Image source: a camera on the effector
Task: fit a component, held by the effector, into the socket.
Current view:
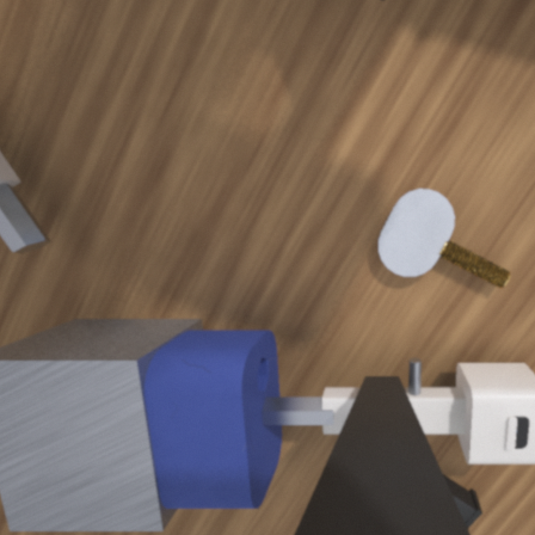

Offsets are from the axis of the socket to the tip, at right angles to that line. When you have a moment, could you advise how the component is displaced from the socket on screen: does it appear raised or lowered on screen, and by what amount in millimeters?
Lowered, 9.6 mm
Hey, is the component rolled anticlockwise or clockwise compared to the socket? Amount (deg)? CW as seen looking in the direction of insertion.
0°
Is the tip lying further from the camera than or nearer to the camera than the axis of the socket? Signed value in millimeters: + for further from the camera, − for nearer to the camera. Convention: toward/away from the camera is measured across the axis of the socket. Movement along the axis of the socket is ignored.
5.4
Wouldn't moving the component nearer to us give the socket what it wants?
Yes
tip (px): [266, 410]
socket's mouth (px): [263, 374]
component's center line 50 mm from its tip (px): [442, 410]
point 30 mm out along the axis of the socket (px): [371, 374]
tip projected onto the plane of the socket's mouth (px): [265, 410]
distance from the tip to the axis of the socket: 11.0 mm
